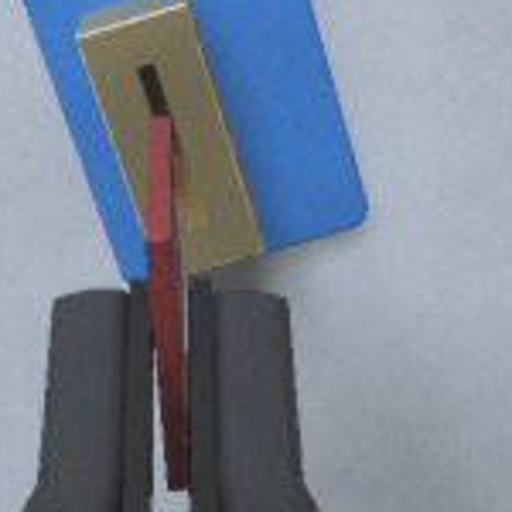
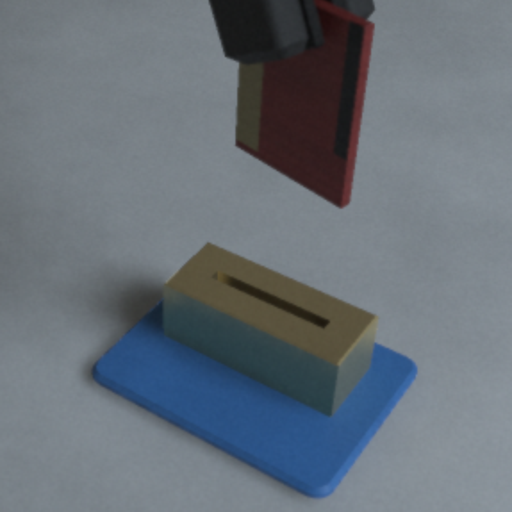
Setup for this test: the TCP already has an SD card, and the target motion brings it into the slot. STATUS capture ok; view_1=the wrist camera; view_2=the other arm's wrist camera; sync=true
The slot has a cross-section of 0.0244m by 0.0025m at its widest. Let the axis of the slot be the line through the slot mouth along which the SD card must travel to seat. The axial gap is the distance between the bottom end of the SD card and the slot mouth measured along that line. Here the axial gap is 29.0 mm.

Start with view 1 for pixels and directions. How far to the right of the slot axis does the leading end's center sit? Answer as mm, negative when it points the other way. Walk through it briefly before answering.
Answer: Leading end at [168, 219], slot at [172, 148]
Gap along the axis ≈ 29.0 mm
Pushed straight in, it lands at [168, 135]
Its miss has a component of 4.5 px to the left
Scale that way ≈ 7.41 px/mm
Offset = 4.5 / 7.41 = 0.6 mm
=> -0.6

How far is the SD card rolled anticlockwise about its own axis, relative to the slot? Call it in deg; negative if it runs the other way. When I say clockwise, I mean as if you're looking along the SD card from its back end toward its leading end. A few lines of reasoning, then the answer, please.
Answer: Across its leading end, its midline runs from [158, 220] to [177, 219]
Matched to the slot, that would run from [159, 222] to [177, 217]
So it's rolled about 13° clockwise
=> -13

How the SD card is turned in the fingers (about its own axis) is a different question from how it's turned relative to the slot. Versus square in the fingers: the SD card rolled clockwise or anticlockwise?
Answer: Anticlockwise

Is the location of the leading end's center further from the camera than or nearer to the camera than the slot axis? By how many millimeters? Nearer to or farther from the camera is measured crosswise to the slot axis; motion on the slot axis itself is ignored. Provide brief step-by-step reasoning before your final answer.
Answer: View 1: leading end at [168, 219], slot at [172, 148]
View 2: leading end at [290, 174], slot at [269, 298]
Let g be the gap along the axis, d the offset away from view 1's camera, and s the offset to the right in view 1
s ≈ -0.6 mm
In view 1 it looks 7.9 mm out along the axis: 0.33 g + 0.94 d + 0.01 s = 7.9
In view 2 it looks 20.8 mm out along the axis: 0.74 g + 0.47 d - 0.48 s = 20.8
Solving: g = 28.8 mm, d = -1.7 mm
=> 1.7 mm nearer

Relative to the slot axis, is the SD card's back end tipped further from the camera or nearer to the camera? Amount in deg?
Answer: 0 deg
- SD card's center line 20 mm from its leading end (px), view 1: [168, 303]
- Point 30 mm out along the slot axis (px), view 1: [174, 239]
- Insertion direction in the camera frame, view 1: [0.00, -0.29, 0.96]
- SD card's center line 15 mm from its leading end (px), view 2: [297, 96]
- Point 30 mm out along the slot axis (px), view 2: [280, 165]
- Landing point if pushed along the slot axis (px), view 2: [278, 302]

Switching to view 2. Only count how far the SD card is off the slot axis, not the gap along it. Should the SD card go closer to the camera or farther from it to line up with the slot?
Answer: Farther

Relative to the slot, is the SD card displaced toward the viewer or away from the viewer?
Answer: Toward the viewer
